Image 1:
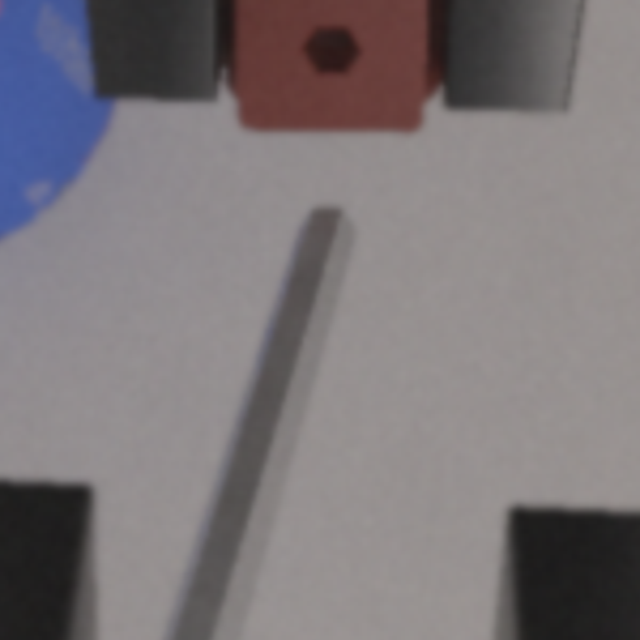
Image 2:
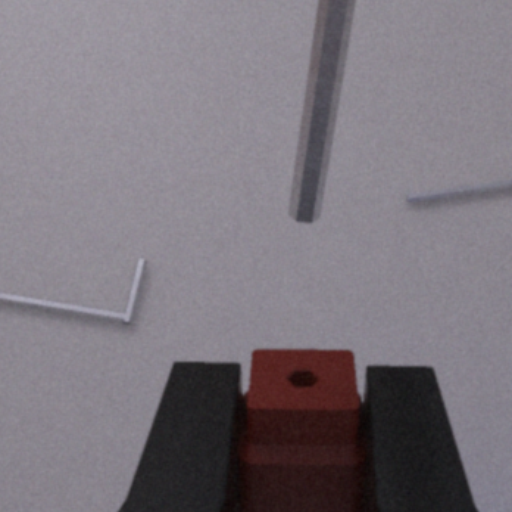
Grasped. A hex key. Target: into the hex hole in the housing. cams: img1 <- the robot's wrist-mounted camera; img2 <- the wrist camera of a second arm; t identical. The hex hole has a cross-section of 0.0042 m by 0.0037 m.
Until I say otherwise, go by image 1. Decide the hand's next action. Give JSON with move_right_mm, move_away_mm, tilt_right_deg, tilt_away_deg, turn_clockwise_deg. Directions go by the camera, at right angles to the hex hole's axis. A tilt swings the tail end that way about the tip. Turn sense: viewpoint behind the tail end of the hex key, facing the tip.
{"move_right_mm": -0.3, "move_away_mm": -3.6, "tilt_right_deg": 7, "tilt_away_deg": 0, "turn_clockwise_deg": 0}
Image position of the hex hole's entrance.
(331, 51)
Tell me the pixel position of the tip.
(328, 228)
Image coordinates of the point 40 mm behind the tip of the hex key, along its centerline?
(220, 577)
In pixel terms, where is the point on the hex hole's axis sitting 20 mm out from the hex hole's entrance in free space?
(326, 171)
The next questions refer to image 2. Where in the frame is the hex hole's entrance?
(303, 377)
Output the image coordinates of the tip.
(303, 217)
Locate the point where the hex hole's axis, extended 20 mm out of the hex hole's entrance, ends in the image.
(305, 241)
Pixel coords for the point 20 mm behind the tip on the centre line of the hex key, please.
(328, 54)
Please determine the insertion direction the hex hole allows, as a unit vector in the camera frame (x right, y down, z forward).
[-0.02, 0.86, 0.51]
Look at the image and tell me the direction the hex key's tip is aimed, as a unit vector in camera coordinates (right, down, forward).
[-0.14, 0.85, 0.50]
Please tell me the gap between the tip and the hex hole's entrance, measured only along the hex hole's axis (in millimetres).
21.4 mm
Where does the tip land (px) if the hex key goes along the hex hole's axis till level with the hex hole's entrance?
(301, 362)
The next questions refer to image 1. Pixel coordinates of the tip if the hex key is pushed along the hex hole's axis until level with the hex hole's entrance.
(334, 94)
